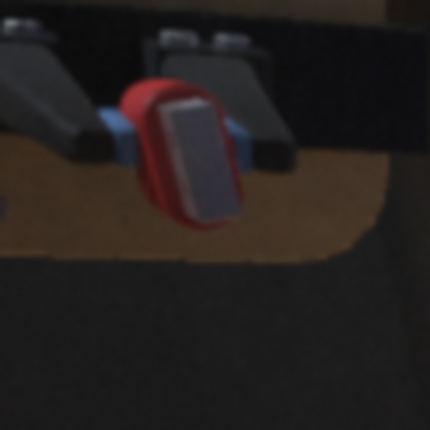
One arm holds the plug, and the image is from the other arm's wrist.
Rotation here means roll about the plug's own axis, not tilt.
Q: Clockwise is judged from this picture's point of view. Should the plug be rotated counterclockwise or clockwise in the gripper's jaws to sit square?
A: Clockwise

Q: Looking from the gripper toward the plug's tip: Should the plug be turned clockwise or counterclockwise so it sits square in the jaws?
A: Counterclockwise

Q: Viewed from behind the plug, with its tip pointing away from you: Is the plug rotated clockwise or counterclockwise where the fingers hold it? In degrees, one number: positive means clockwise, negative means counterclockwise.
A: 11.6
